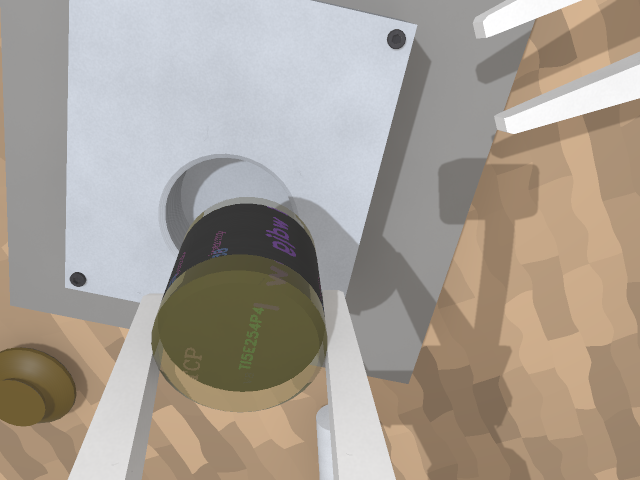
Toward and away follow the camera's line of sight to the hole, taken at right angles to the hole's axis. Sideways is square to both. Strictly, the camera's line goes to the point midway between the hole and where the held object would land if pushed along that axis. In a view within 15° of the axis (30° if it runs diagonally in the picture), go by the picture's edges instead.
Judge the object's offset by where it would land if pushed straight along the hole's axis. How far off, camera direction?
7.8 mm too close to the camera.
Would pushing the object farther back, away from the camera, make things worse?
No
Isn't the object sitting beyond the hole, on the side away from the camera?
No
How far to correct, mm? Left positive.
11.2 mm
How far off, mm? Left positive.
-11.2 mm
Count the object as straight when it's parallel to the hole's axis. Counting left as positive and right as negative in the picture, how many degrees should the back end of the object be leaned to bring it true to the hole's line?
7°
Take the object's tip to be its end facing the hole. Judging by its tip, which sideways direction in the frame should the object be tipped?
Right
